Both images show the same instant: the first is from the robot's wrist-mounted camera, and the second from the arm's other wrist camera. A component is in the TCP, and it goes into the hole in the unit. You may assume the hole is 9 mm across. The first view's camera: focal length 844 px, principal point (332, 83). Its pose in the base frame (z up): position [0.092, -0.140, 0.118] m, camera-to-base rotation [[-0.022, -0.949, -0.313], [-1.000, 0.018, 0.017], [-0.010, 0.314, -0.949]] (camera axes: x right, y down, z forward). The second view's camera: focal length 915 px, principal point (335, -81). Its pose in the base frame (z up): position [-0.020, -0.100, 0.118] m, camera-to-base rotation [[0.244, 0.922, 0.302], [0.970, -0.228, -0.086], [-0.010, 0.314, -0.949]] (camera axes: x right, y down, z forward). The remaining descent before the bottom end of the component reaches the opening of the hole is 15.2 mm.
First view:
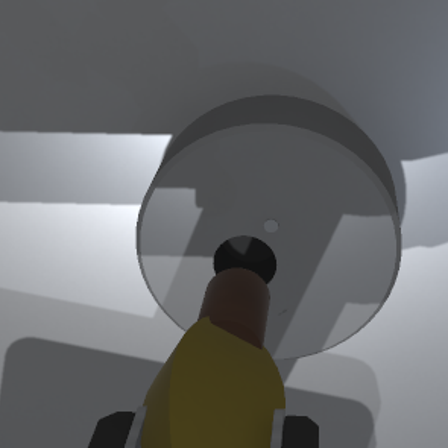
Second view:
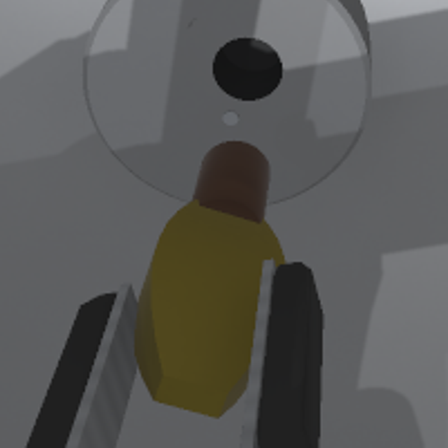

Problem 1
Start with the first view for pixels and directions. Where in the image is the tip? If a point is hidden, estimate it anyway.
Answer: (238, 295)

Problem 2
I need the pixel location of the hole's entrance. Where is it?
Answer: (244, 264)

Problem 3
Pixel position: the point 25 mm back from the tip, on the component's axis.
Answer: (207, 441)

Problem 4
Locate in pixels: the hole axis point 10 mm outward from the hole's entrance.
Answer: (236, 303)

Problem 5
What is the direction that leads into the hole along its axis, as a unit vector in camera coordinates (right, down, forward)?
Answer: [0.01, -0.31, 0.95]

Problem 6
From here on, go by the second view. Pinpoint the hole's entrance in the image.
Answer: (247, 69)

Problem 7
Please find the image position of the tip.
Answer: (236, 169)

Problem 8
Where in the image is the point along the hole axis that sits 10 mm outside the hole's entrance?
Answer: (239, 109)

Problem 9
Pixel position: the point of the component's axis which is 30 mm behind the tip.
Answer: (194, 377)

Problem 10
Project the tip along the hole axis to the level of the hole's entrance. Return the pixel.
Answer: (249, 102)

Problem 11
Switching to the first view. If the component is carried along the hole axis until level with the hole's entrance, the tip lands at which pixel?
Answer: (250, 234)

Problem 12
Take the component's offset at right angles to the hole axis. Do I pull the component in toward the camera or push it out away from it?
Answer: Push it out away from the camera, 5 mm.

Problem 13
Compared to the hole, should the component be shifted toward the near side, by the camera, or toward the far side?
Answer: Toward the far side, 5 mm.

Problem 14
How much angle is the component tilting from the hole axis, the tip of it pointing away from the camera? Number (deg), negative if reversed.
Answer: 0
